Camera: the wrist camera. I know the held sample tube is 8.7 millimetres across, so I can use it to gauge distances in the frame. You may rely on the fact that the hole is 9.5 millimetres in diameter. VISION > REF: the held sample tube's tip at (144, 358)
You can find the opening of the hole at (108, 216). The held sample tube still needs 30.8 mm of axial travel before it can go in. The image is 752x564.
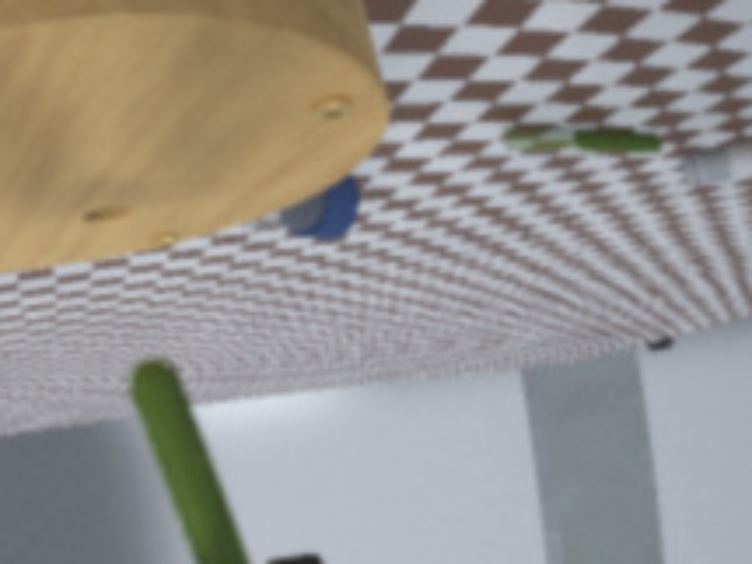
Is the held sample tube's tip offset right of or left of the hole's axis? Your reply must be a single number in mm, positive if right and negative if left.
2.0
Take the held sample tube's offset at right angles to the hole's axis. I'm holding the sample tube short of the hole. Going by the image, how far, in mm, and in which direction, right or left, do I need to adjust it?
2.0 mm, left
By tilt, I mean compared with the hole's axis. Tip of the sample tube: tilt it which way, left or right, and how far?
12.2° to the right
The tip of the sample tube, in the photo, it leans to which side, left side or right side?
left
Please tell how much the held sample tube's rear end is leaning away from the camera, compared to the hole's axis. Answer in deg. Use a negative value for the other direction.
1.0
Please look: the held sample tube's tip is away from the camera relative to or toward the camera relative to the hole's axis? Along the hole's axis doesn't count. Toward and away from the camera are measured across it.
Toward
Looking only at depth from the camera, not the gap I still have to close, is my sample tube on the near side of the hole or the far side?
It's on the near side.
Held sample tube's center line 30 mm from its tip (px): (214, 540)
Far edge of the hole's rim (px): (110, 223)
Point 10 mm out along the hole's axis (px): (117, 267)
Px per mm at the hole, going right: 5.5
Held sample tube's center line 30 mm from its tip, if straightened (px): (174, 550)
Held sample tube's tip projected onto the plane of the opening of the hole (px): (113, 172)
